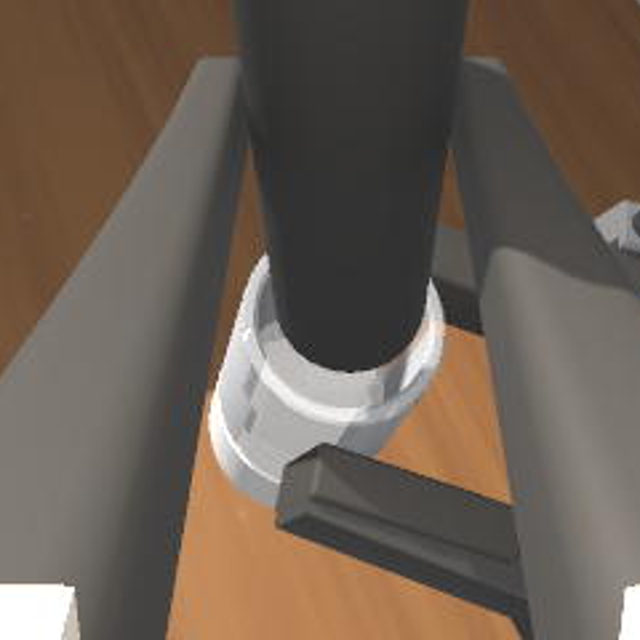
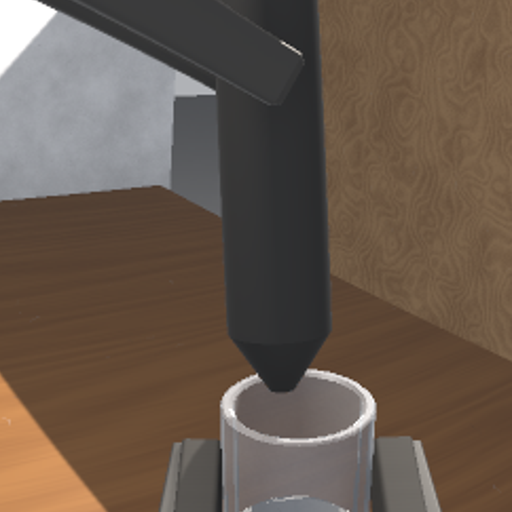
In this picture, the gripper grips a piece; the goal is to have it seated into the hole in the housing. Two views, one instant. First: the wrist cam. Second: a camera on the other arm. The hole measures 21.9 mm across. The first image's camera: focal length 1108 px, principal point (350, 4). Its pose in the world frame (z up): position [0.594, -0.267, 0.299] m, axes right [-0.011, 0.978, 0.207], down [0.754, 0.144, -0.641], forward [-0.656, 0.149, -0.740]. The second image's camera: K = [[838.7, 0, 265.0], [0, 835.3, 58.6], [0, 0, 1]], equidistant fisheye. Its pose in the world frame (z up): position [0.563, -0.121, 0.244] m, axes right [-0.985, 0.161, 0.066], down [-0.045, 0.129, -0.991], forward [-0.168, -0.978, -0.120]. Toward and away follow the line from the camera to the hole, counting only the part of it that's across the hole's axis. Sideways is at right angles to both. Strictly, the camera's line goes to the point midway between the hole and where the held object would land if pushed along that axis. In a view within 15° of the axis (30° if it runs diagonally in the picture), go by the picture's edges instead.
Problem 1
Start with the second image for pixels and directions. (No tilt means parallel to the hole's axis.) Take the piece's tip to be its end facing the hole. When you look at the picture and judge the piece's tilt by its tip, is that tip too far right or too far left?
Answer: The tip is too far right.
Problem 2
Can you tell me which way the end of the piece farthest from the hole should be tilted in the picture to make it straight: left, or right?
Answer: Right
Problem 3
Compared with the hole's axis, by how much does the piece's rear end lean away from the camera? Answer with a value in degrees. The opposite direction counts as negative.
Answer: 11
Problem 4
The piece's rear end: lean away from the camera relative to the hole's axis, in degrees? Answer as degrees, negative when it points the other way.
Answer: 11
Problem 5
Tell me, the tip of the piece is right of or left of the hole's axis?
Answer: Left
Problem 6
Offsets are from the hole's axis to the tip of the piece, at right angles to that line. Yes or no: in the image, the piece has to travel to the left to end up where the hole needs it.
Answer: No
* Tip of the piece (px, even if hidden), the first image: (350, 330)
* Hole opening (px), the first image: (345, 317)
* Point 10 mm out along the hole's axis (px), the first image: (361, 286)
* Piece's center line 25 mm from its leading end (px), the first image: (350, 242)
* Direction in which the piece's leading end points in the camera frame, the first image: [0.00, 0.60, 0.80]
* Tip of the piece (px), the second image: (282, 388)
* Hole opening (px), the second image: (298, 403)
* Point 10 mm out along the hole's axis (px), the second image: (298, 351)
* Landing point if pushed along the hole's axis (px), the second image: (282, 404)
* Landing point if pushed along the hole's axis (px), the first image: (345, 339)
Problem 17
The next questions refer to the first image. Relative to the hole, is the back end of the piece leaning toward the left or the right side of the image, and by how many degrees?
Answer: Toward the left side, 10 degrees
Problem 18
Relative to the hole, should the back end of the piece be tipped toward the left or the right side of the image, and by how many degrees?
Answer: Toward the right side, 10 degrees
